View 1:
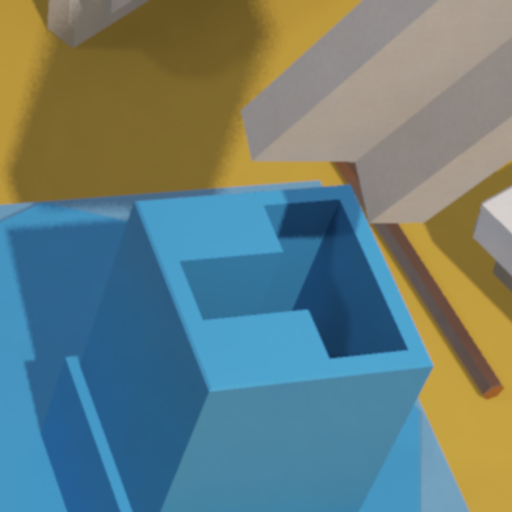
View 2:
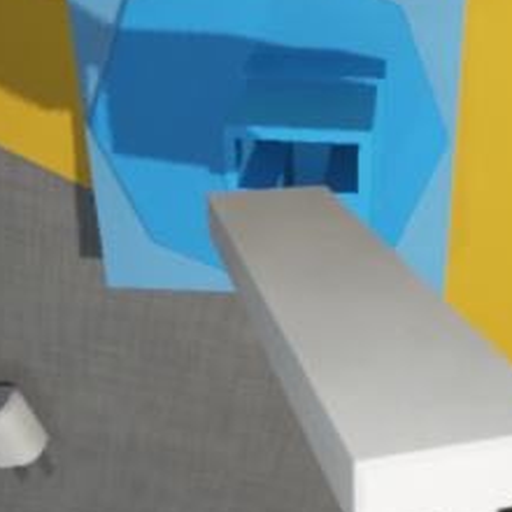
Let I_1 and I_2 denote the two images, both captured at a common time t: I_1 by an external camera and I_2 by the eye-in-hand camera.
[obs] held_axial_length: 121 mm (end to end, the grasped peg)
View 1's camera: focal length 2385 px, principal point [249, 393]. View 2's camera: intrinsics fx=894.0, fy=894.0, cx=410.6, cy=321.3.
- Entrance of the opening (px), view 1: [283, 281]
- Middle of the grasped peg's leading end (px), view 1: [323, 139]
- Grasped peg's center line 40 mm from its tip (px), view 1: [468, 18]
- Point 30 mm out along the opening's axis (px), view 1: [338, 151]
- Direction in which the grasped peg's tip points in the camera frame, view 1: [-0.46, 0.32, 0.83]
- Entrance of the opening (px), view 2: [298, 198]
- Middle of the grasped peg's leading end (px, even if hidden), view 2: [268, 245]
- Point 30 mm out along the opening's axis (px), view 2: [284, 247]
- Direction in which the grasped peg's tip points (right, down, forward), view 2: [-0.34, -0.37, 0.86]
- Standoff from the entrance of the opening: 28.3 mm
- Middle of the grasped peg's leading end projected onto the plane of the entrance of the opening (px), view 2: [283, 199]
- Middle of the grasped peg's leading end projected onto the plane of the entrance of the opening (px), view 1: [273, 262]
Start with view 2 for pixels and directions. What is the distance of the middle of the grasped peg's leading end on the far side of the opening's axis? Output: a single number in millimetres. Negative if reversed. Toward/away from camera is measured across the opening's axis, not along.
1.5
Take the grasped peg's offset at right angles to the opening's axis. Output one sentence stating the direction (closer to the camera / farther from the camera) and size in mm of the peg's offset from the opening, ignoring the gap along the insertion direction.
The peg is 1.5 mm farther from the camera.
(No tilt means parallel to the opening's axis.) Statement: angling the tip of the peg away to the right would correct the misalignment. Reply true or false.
true
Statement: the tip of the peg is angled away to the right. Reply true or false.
false
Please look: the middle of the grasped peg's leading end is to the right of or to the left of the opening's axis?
Left
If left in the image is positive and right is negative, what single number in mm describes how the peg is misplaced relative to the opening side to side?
+3.8 mm
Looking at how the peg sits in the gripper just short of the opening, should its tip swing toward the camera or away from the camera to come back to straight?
Its tip should swing 13° toward the camera.
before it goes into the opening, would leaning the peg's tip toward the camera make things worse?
no
